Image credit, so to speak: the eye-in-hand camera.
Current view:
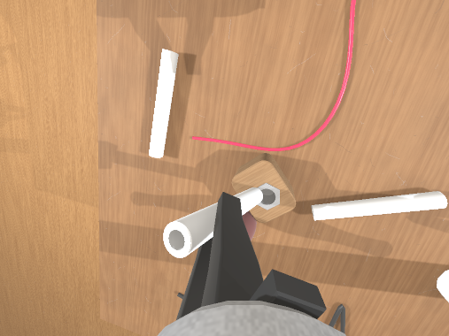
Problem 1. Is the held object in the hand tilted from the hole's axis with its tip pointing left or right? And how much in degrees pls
right, 14°
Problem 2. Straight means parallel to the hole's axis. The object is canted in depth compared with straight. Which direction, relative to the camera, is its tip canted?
Away from the camera
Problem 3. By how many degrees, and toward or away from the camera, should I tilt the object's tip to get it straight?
12 degrees, toward the camera.
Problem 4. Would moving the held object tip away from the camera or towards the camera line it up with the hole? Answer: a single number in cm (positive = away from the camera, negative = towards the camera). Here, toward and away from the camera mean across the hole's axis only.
0.1
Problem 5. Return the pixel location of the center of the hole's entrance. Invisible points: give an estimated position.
(266, 196)
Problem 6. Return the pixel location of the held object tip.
(254, 195)
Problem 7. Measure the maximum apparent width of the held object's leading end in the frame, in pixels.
17 px
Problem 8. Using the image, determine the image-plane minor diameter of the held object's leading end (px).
15 px
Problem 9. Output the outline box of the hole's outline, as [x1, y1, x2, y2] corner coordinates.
[258, 188, 275, 204]
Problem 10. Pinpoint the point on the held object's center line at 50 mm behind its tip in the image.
(238, 204)
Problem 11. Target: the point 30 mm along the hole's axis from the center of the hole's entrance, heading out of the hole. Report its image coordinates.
(265, 209)
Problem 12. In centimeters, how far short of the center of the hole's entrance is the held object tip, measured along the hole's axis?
Can't tell exactly at this size: about 0 to 1.8 cm. A closer look would help.
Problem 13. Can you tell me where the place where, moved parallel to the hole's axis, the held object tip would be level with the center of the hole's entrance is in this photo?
(255, 194)
